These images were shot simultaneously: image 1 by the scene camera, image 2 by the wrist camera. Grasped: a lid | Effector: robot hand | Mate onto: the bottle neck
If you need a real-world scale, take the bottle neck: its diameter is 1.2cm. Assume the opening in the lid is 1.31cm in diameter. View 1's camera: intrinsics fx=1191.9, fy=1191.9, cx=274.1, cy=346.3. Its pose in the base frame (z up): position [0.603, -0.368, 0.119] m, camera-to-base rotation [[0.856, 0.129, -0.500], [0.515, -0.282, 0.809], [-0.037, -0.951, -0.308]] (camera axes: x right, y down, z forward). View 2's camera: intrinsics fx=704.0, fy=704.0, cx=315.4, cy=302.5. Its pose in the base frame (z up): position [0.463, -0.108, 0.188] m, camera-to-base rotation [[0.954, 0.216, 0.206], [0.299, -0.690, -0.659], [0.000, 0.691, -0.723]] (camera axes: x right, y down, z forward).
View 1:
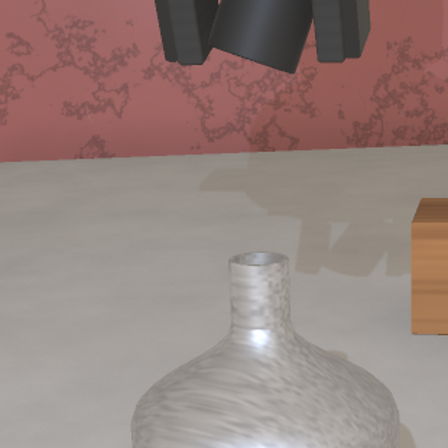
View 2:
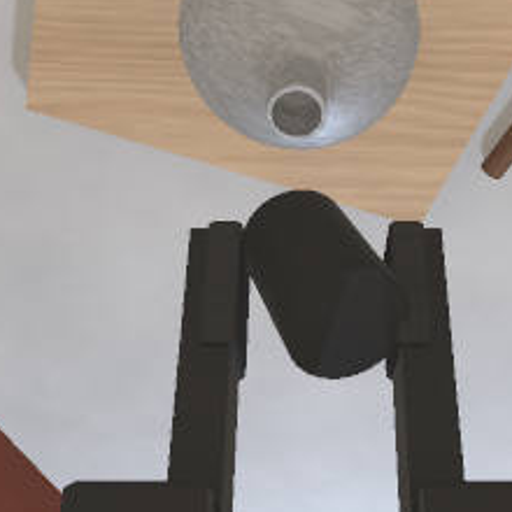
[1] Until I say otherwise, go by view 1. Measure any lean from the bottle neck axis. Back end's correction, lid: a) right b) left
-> b

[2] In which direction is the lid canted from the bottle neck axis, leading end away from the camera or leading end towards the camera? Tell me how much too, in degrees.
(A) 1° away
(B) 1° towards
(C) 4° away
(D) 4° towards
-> D
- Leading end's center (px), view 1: [250, 60]
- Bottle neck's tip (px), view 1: [258, 258]
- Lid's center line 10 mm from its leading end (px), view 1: [267, 7]
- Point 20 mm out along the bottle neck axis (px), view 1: [254, 157]
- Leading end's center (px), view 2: [294, 239]
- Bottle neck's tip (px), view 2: [296, 114]
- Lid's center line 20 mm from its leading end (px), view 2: [338, 309]
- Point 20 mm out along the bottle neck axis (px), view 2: [294, 171]
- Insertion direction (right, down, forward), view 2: [0.00, -0.69, 0.72]
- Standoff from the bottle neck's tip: 38.4 mm
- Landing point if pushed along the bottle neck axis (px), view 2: [298, 117]
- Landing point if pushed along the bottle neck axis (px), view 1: [259, 259]

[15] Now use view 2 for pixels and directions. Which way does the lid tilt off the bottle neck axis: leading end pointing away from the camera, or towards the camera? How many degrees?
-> Away, 10°

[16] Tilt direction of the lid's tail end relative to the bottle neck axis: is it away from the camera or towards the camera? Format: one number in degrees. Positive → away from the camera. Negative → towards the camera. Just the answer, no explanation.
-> -10
